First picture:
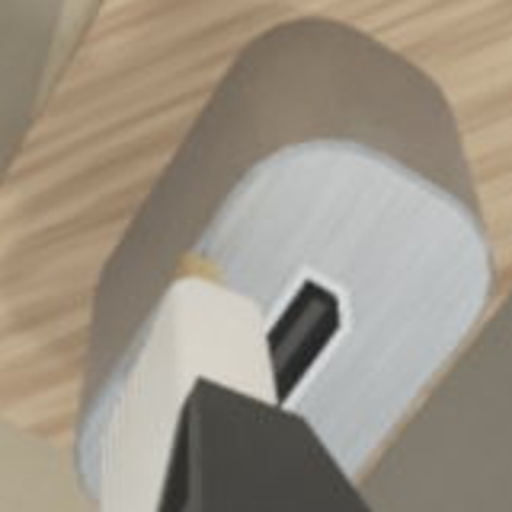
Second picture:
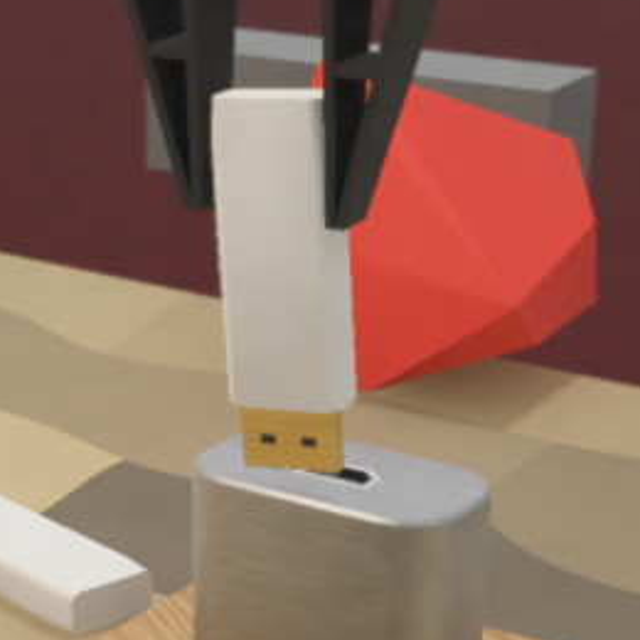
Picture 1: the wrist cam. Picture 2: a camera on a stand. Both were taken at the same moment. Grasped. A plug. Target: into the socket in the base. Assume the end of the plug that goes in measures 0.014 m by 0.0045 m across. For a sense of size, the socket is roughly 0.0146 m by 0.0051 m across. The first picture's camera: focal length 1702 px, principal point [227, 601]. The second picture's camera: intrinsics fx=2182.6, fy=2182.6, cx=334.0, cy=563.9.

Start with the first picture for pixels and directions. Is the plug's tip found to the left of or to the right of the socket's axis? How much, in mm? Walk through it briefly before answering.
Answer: Tip at [177, 332], socket at [285, 355]
Gap along the axis ≈ 4.0 mm
Pushed straight in, it lands at [179, 310]
Its miss has a component of 105.8 px to the left
Scale that way ≈ 11.65 px/mm
Offset = 105.8 / 11.65 = 9.1 mm
So: Left, 9.1 mm

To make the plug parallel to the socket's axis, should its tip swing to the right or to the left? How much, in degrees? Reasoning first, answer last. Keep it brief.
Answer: Tip at [177, 332]
10 mm back along its center line: [181, 383]
If it were straight, that would be at [175, 393]
The difference has a component of 6.3 px to the right
At about 12.77 px/mm, that's 6.3 / 12.77 = 0.5 mm
Its rear end leans asin(0.5 / 10) = 3° that way, so its tip points to the left
So: Right, 3 deg

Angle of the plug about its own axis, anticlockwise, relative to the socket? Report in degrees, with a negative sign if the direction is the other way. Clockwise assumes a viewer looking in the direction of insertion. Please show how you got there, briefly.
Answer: Across its tip, its midline runs from [152, 323] to [202, 342]
Matched to the socket, that would run from [154, 320] to [201, 345]
So it's rolled about 8° anticlockwise
So: 8

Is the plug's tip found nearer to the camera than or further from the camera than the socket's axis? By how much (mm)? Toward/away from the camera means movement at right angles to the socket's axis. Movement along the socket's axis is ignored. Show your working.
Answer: The first picture: tip at [177, 332], socket at [285, 355]
The second picture: tip at [297, 465], socket at [327, 470]
Let g be the gap along the axis, d the offset away from the first picture's camera, and s the offset to the right in the first picture
s ≈ -9.1 mm
In the first picture it looks -2.5 mm out along the axis: 0.48 g + 0.87 d + 0.06 s = -2.5
In the second picture it looks 0.5 mm out along the axis: 0.93 g + 0.01 d + 0.36 s = 0.5
Solving: g = 4.1 mm, d = -4.5 mm
So: Nearer, 4.5 mm

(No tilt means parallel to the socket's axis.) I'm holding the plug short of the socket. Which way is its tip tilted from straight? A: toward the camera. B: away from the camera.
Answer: B

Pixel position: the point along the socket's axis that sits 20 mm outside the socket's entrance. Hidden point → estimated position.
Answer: [292, 481]

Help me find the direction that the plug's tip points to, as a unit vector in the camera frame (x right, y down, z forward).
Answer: [-0.05, -0.54, 0.84]

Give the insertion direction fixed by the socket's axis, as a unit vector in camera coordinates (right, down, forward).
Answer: [0.00, -0.60, 0.80]

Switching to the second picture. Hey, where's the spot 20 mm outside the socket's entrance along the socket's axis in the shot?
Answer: [331, 335]

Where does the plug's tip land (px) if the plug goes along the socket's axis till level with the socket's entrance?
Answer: [296, 492]

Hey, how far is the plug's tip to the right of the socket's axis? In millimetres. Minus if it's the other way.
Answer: -4.3

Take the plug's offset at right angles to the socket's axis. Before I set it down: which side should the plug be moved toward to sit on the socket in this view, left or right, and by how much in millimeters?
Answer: Right, 4.3 millimeters
